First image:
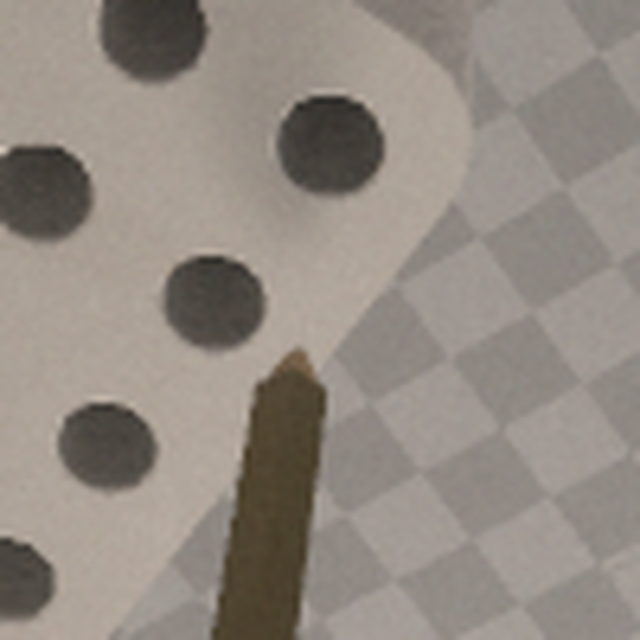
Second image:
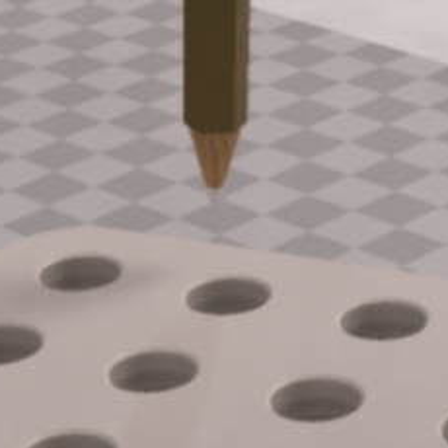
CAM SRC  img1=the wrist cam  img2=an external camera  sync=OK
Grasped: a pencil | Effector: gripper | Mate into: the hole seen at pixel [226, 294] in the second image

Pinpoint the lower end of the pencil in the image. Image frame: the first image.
[299, 344]

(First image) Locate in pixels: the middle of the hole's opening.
[213, 304]

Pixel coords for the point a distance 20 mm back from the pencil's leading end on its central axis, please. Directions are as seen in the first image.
[282, 459]

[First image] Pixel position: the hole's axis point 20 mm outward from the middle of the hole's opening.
[192, 398]

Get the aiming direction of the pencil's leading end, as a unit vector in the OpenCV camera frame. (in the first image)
[0.12, -0.59, 0.80]

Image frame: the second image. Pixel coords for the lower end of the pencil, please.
[214, 205]

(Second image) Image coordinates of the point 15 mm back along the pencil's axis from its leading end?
[215, 88]

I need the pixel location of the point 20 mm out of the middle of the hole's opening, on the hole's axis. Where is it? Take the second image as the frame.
[216, 139]

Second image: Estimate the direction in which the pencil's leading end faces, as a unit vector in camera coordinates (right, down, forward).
[-0.03, 0.83, 0.55]

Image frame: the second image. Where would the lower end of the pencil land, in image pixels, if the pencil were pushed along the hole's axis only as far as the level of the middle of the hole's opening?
[217, 262]

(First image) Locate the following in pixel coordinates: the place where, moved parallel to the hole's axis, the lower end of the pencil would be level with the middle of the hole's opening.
[304, 309]

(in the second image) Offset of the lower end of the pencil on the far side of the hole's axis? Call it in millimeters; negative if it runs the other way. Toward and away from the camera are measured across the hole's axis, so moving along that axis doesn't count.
9

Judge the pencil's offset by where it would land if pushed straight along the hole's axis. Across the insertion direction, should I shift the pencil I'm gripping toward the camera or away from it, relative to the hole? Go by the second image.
I should shift it toward the camera.

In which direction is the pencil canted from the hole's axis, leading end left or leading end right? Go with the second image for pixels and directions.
left

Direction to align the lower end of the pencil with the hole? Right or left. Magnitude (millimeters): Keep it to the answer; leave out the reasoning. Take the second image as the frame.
1 mm right

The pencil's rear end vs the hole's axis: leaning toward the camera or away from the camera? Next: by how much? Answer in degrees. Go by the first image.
4.3° away
